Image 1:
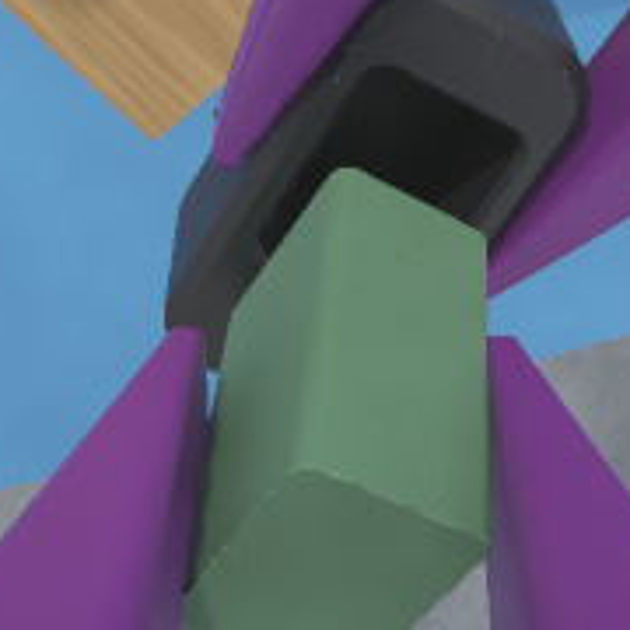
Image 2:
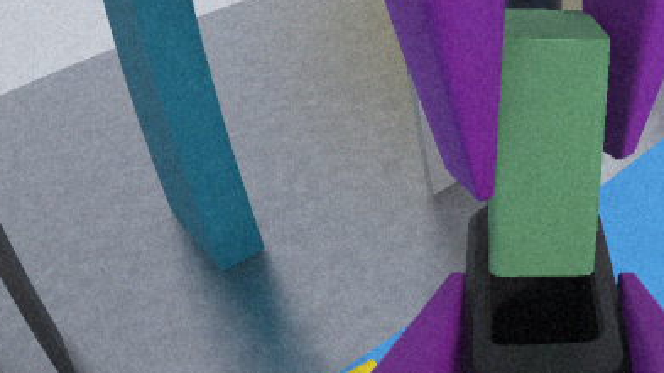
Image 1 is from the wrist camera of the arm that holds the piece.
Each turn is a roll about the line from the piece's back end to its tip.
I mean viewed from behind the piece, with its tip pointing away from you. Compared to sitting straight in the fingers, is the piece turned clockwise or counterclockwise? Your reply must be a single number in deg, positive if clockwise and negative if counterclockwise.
+29
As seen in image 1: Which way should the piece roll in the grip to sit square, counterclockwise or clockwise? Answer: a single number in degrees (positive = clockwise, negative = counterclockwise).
-29
